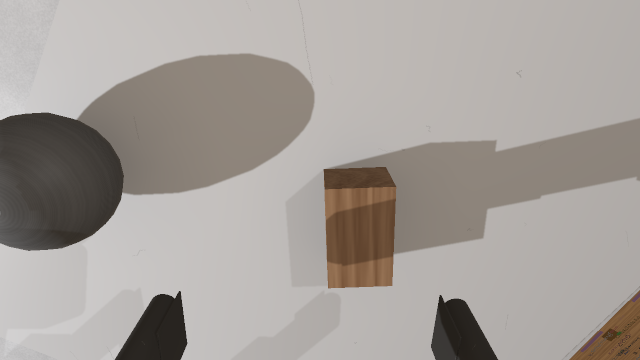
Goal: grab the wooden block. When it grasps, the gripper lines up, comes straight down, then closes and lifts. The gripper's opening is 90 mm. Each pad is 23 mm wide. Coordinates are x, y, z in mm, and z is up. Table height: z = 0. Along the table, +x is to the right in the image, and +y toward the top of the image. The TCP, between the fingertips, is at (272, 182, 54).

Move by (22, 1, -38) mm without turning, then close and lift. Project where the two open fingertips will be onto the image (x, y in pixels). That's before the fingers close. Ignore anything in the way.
(259, 257) and (458, 261)

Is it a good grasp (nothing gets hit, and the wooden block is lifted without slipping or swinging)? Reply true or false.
true
